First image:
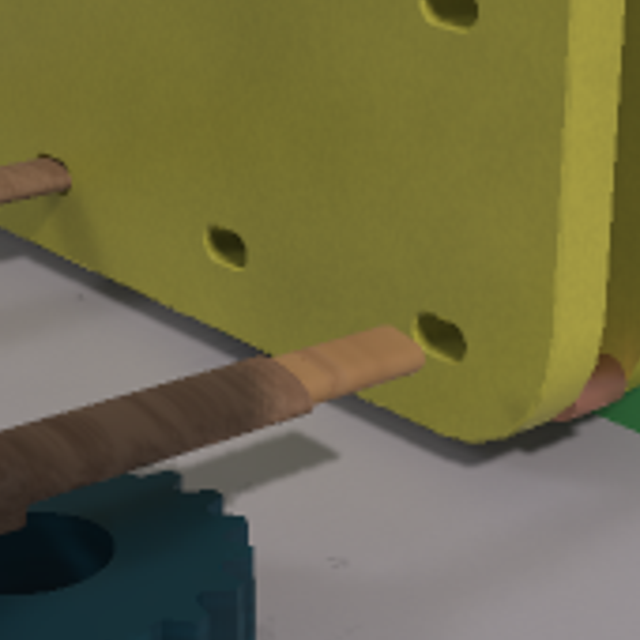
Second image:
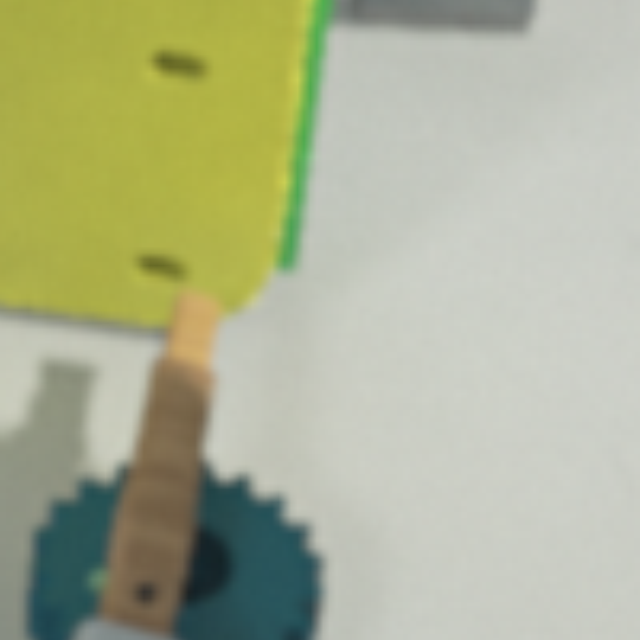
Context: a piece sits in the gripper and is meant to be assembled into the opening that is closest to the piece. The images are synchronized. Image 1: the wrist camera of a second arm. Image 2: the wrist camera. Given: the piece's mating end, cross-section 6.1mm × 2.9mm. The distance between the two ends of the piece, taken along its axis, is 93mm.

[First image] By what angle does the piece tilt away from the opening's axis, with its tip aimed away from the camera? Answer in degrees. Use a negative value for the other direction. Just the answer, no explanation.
1
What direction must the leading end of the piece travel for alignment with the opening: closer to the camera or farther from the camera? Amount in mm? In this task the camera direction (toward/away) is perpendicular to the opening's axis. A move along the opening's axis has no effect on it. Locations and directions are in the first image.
7 mm farther
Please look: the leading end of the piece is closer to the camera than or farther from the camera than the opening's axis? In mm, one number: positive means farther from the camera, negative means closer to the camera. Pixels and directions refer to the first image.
-7
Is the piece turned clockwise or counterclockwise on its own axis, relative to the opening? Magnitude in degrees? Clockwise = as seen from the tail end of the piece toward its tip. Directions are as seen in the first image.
10 degrees clockwise
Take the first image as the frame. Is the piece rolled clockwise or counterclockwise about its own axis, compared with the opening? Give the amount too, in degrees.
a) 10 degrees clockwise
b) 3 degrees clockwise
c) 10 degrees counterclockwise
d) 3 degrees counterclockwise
a
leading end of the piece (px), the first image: (402, 347)
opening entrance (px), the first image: (438, 337)
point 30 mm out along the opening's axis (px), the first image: (182, 421)
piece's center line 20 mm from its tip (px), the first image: (224, 402)
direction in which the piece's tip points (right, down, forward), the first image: [0.70, -0.22, 0.68]
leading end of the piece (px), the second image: (198, 302)
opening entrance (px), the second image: (161, 269)
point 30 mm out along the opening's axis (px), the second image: (126, 417)
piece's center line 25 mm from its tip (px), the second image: (173, 428)
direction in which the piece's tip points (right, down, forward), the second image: [0.15, -0.53, 0.83]
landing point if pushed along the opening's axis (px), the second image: (207, 255)
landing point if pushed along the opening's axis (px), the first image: (484, 321)
